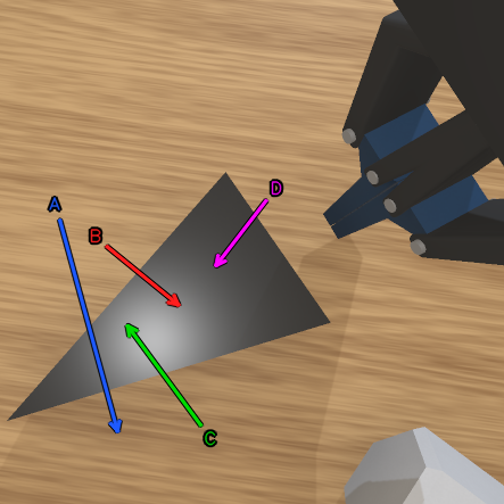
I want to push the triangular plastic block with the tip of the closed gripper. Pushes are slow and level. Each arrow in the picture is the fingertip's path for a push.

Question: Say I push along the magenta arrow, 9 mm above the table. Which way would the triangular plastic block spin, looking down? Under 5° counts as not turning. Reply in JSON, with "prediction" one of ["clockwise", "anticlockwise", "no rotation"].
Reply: {"prediction": "no rotation"}
